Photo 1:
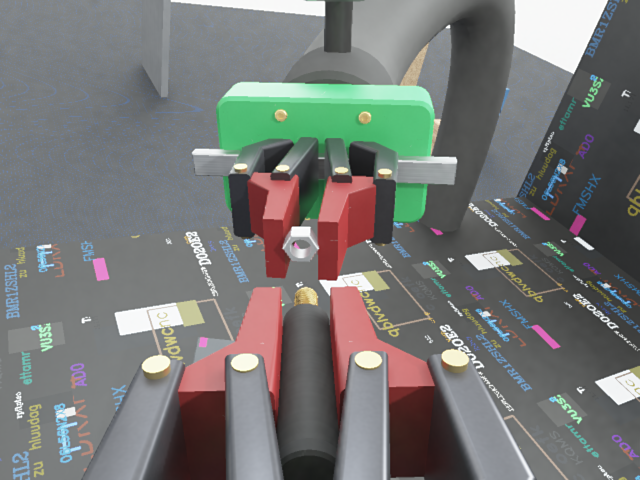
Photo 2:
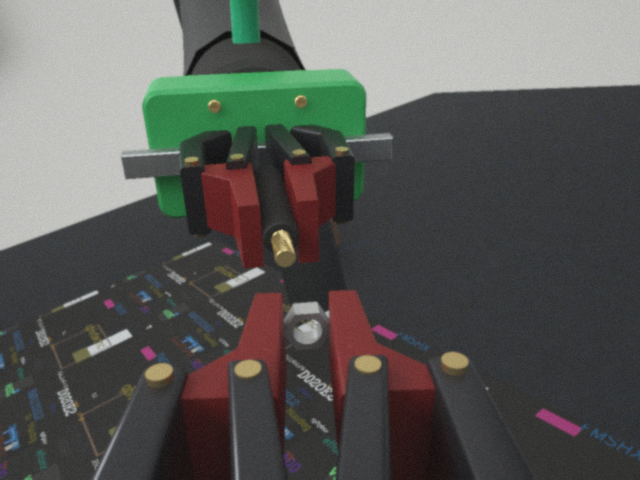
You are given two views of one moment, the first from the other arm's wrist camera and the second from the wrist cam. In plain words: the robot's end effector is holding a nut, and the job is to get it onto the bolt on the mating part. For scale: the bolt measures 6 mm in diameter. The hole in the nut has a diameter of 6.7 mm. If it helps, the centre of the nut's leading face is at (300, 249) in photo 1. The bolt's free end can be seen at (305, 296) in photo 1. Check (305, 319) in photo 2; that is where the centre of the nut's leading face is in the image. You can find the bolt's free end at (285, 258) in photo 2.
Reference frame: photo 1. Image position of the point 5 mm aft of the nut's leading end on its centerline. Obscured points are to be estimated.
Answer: (301, 240)
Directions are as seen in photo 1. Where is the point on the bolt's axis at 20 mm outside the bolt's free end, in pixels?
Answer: (305, 261)
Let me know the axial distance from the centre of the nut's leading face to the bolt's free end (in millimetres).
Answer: 28.1 mm
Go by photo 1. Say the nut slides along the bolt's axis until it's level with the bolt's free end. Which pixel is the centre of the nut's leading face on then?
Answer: (300, 296)
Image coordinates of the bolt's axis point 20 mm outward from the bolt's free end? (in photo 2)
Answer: (295, 300)
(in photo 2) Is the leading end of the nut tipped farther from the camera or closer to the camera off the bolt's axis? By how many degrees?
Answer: Farther, 7°
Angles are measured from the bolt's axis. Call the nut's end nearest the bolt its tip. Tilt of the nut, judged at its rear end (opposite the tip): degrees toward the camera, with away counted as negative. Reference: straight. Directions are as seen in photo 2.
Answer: 7°
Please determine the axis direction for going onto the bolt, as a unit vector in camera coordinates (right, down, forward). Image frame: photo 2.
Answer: [-0.17, -0.49, 0.85]
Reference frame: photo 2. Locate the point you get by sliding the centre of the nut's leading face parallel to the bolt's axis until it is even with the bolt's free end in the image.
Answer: (290, 257)
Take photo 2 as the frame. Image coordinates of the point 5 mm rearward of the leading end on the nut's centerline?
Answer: (307, 331)
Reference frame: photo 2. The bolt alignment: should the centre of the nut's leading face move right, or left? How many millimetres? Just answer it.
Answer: Left, 1.4 mm
